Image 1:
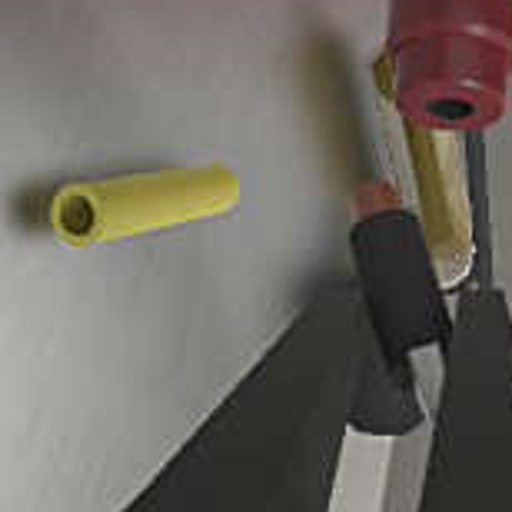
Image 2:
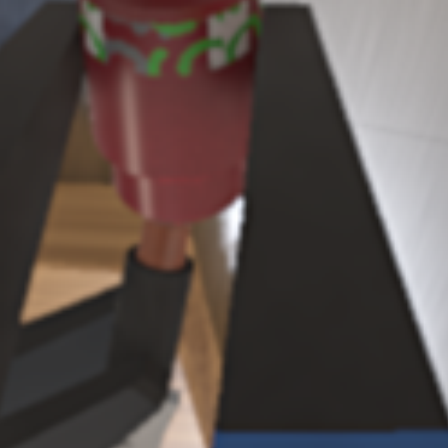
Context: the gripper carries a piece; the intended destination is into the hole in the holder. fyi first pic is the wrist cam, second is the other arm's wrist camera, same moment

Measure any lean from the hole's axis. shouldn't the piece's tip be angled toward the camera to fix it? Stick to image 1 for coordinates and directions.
yes
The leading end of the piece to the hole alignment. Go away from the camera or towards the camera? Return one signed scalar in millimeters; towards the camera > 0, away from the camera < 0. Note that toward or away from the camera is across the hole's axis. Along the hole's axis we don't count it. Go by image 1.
-1.7
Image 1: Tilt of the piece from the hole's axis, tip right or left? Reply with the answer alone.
left
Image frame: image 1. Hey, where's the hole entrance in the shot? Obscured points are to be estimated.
[450, 108]
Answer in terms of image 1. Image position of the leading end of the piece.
[372, 194]
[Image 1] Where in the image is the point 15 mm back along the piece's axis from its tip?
[409, 313]
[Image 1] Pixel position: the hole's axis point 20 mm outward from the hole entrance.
[441, 280]
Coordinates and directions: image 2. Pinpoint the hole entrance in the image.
[182, 181]
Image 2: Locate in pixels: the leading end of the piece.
[168, 218]
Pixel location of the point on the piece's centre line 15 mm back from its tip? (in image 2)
[145, 339]
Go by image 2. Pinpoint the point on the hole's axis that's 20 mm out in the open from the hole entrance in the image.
[192, 324]
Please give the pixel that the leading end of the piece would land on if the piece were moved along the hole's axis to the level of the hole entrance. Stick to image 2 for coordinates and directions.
[161, 132]
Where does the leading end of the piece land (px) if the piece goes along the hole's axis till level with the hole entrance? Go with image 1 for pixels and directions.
[380, 97]
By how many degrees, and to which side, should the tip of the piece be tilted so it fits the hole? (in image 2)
14° to the left
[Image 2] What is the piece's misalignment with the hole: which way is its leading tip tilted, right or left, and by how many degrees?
Right, 14 degrees
